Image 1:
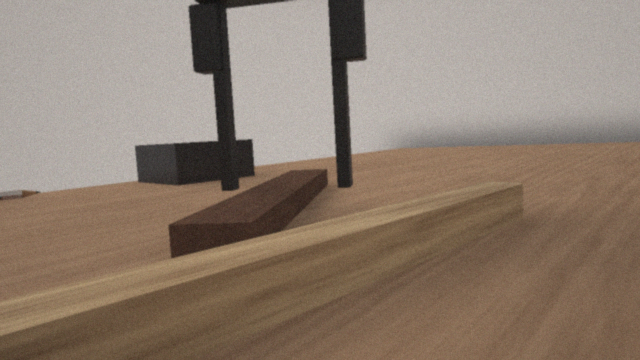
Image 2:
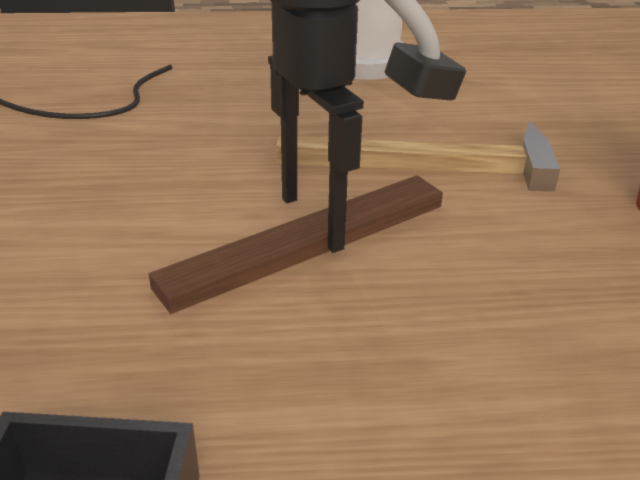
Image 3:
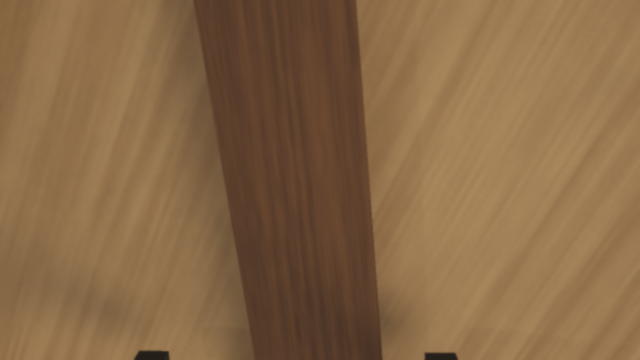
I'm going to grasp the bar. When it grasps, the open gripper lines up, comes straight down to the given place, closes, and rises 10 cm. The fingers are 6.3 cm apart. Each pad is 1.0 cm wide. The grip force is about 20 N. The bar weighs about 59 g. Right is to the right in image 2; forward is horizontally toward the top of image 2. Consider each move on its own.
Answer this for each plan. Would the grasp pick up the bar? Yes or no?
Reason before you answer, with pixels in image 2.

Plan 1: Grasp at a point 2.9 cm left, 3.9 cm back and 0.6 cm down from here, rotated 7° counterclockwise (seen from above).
Open fingertips: [245, 240] and [295, 285]
Their height above the table: 0.6 cm
Way in: clear.
The fingers overlap it by 0.7 cm from their tips.
Width at the pads: 3.1 cm
Once gripped, the pads press on it head-on.
Weight: about 59 g
Center of mass: [307, 237], 3.9 cm horizontally from the middle of where it's gripped
The pads can hold that.
Answer: Yes

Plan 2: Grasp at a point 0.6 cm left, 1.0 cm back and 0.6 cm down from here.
Open fingertips: [283, 216] and [324, 261]
Their height above the table: 0.6 cm
Way in: clear.
The fingers overlap it by 0.7 cm from their tips.
Width at the pads: 3.1 cm
Once gripped, the pads press on it about 5° from head-on.
Weight: about 59 g
Center of mass: [307, 237], 0.2 cm horizontally from the middle of where it's gripped
The pads can hold that.
Answer: Yes

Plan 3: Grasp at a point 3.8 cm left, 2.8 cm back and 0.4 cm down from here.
Open fingertips: [239, 227] and [277, 274]
Their height above the table: 0.8 cm
Way in: clear.
The fingers overlap it by 0.5 cm from their tips.
Width at the pads: 3.1 cm
Once gripped, the pads press on it head-on.
Weight: about 59 g
Center of mass: [307, 237], 3.9 cm horizontally from the middle of where it's gripped
The pads can hold that.
Answer: Yes

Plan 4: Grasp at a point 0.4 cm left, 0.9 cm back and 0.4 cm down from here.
Open fingertips: [286, 213] and [327, 257]
Their height above the table: 0.9 cm
Way in: clear.
The fingers overlap it by 0.5 cm from their tips.
Width at the pads: 3.1 cm
Once gripped, the pads press on it about 5° from head-on.
Weight: about 59 g
Center of mass: [307, 237], 0.0 cm horizontally from the middle of where it's gripped
The pads can hold that.
Answer: Yes
